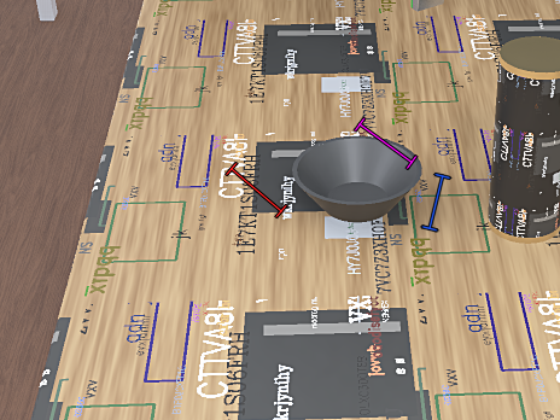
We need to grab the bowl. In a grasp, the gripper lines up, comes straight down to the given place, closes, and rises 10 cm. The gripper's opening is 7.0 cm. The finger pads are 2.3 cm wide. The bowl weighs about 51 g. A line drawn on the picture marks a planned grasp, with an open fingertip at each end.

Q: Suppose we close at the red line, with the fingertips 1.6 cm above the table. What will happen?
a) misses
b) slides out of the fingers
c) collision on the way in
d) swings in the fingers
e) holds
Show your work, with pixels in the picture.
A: Open fingertips: (231, 168) and (281, 211)
Way in: clear.
Between the pads: nothing. They close 0.5 cm to the side of it.
Answer: a
